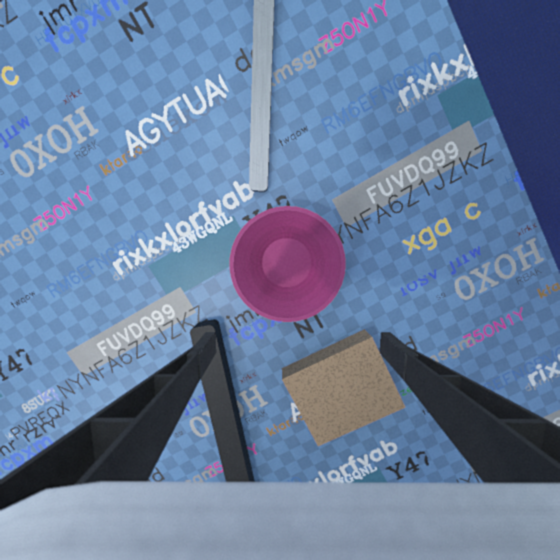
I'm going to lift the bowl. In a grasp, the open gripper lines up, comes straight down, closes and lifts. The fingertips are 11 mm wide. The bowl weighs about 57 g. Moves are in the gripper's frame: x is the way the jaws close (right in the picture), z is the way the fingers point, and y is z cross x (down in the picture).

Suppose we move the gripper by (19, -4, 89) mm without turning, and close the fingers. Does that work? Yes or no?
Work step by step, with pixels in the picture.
Open fingertips: (259, 301) and (364, 301)
Their height above the table: 14 mm
Way in: a finger hits the bowl at (253, 307).
Answer: No

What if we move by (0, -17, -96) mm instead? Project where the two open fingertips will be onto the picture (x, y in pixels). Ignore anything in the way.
(102, 438) and (548, 439)

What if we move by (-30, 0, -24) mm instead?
(145, 360) and (338, 361)
